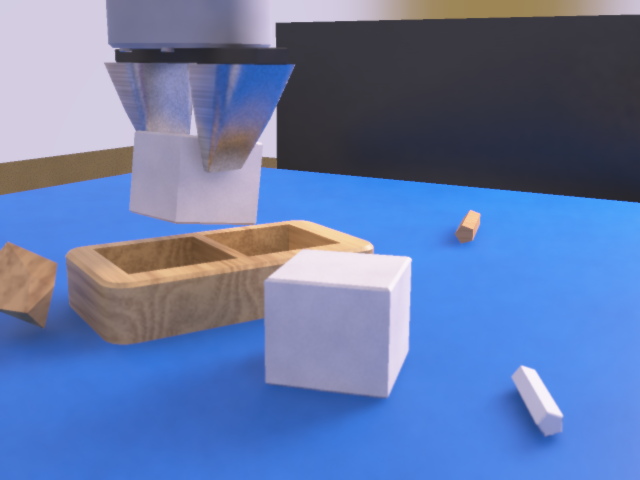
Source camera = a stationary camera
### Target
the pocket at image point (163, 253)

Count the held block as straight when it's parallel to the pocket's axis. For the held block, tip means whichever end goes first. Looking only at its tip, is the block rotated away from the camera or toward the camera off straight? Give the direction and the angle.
Toward the camera, 6°
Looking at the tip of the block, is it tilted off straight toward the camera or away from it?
Toward
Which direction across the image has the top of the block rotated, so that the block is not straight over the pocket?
Right
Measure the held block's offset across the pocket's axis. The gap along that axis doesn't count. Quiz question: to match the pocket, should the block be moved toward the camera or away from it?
Toward it
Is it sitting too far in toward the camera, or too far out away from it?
Too far out away from it
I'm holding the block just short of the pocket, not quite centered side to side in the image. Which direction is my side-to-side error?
Rightward.
